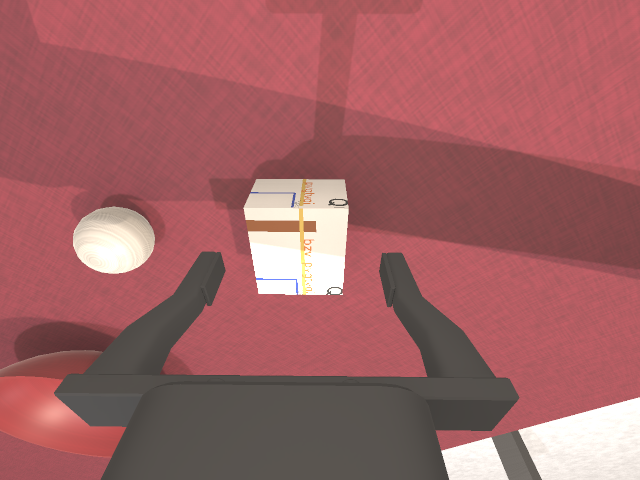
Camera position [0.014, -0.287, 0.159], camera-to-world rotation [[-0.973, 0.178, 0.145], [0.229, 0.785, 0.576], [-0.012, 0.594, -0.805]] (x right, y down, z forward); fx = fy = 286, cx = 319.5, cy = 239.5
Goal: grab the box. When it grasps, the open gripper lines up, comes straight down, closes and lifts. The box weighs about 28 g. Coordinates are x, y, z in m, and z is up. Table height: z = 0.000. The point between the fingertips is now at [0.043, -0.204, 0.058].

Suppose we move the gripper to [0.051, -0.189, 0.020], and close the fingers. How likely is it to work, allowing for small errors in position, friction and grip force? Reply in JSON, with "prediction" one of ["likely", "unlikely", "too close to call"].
{"prediction": "likely"}

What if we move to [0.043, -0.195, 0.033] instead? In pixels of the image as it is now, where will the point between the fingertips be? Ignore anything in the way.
[308, 244]

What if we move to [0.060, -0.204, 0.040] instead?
[273, 244]

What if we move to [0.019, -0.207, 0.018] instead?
[347, 203]

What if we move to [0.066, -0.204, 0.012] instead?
[270, 218]

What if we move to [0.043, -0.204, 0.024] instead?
[305, 222]

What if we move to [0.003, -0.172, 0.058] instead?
[395, 295]

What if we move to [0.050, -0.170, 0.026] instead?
[309, 270]

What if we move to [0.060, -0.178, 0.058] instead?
[285, 303]
